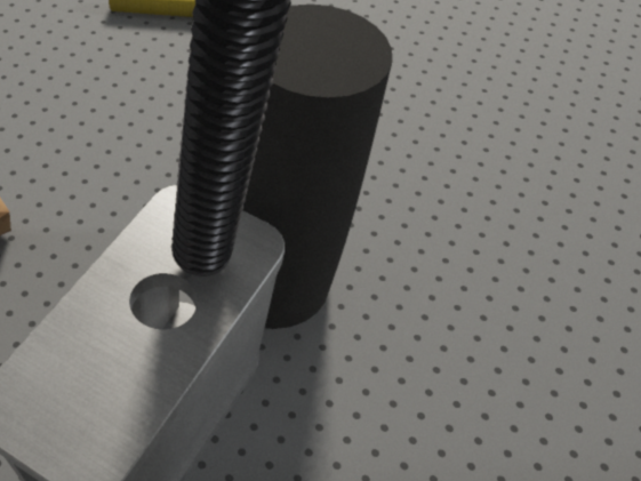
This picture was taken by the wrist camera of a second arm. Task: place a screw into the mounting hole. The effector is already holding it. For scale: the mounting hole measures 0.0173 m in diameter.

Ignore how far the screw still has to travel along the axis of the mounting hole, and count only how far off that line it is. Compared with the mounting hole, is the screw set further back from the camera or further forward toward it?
Further back

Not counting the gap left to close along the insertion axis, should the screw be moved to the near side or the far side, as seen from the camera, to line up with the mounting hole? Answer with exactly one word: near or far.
near

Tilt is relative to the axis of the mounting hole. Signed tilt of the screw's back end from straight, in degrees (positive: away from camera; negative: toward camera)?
-2°

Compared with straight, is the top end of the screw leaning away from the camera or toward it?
Toward

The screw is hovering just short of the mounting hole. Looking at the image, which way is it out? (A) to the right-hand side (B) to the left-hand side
A

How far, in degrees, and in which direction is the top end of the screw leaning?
4° to the right
